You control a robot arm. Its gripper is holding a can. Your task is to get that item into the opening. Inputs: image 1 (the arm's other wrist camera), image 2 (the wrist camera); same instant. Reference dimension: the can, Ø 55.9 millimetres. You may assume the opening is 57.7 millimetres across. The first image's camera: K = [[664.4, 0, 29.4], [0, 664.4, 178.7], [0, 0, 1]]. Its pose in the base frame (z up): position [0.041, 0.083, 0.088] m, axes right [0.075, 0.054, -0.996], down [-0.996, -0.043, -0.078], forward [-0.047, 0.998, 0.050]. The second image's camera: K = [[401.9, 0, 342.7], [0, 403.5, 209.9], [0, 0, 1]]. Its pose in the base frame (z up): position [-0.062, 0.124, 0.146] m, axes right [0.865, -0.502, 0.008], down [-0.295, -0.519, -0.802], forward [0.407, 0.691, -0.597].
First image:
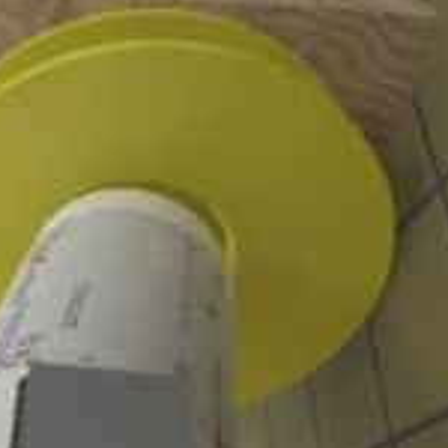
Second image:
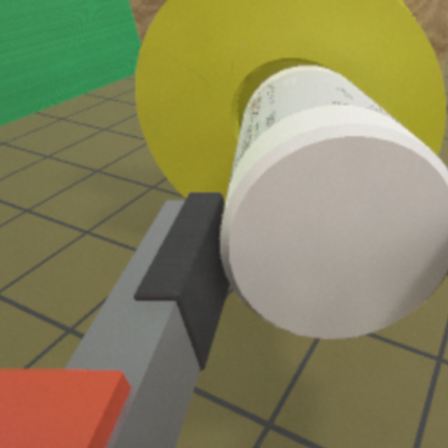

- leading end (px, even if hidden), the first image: (127, 277)
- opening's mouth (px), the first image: (133, 263)
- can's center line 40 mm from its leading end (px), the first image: (106, 363)
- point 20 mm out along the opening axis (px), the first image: (136, 308)
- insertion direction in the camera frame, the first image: [0.08, -0.54, 0.84]
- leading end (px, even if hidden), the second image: (308, 132)
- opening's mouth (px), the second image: (296, 124)
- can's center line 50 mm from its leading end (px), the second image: (322, 173)
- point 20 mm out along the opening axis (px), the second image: (292, 144)
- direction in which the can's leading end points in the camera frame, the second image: [-0.17, -0.44, 0.88]
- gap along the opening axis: 14.3 mm
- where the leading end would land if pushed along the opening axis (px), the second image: (310, 118)
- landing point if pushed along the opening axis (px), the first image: (126, 245)
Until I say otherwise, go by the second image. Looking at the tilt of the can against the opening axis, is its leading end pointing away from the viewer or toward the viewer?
away
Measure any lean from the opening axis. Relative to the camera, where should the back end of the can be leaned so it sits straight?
Away from the camera
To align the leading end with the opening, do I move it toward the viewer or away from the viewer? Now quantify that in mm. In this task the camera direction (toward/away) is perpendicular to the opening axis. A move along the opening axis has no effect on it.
away, 4.4 mm
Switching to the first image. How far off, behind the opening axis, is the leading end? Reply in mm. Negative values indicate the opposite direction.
-7.0
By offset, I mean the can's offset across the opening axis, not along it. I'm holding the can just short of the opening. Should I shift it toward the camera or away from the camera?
I should shift it away from the camera.
